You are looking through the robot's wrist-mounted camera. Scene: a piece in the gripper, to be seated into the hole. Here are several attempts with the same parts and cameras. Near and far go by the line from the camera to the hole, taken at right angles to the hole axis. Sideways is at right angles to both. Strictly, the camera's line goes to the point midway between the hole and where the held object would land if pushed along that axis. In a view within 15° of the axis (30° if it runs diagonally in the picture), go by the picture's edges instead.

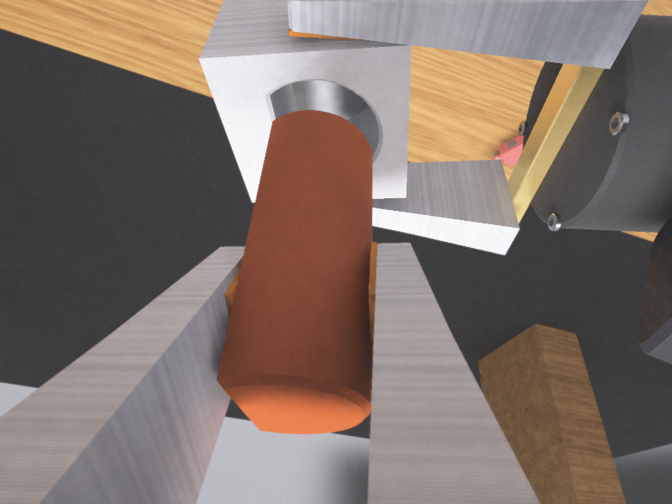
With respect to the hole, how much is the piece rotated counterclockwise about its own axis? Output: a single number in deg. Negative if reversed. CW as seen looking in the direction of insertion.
0
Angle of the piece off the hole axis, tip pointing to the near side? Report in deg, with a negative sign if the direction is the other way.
0
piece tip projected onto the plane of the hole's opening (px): (317, 138)
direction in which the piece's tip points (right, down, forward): [0.04, -0.80, 0.59]

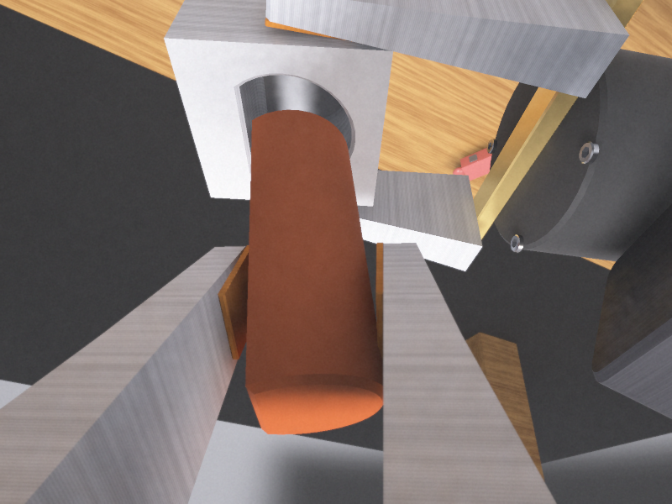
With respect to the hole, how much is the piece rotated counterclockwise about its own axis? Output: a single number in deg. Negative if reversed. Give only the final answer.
-1
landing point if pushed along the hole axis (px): (292, 148)
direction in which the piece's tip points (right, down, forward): [-0.10, -0.81, 0.58]

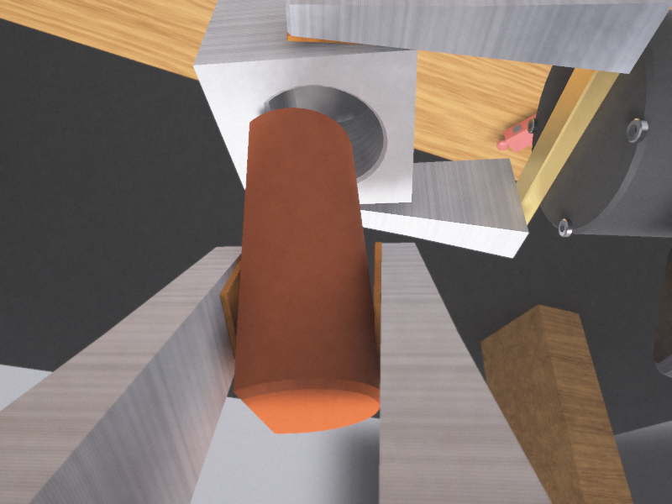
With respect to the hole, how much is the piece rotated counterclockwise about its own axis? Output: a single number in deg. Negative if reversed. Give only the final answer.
0
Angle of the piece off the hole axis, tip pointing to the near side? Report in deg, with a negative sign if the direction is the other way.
-2
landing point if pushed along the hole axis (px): (295, 146)
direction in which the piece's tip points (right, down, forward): [-0.08, -0.82, 0.56]

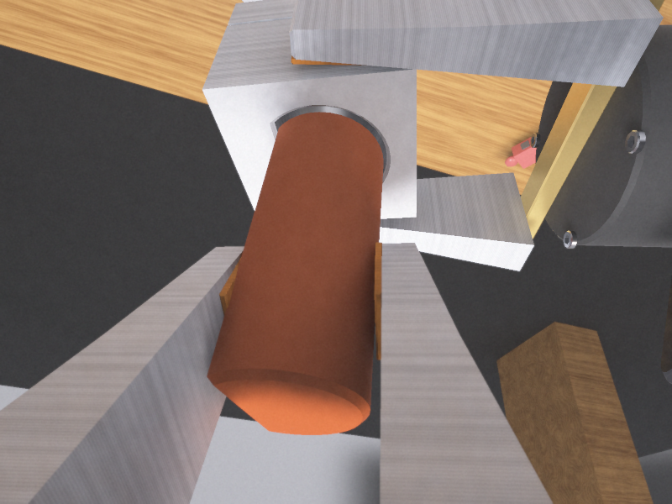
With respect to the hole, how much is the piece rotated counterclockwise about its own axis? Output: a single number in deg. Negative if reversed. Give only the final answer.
7
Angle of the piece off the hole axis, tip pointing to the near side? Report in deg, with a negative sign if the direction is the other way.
-1
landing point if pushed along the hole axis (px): (326, 156)
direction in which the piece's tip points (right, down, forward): [0.09, -0.79, 0.61]

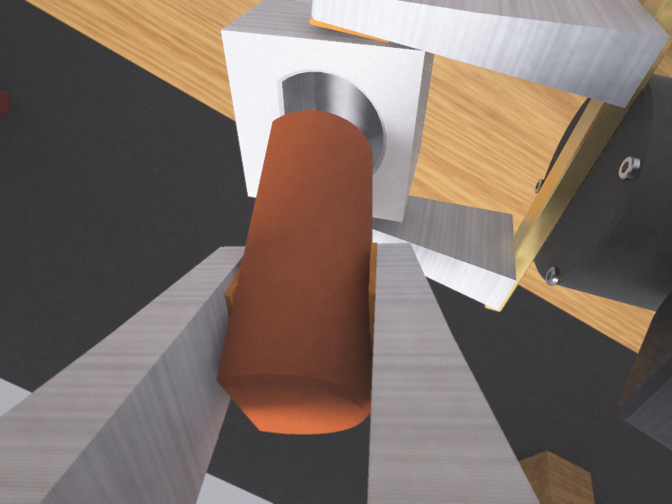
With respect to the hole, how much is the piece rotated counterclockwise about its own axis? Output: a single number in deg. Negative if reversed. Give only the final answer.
4
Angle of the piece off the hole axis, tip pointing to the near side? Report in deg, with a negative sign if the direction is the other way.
4
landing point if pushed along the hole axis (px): (322, 144)
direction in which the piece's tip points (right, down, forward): [0.04, -0.80, 0.59]
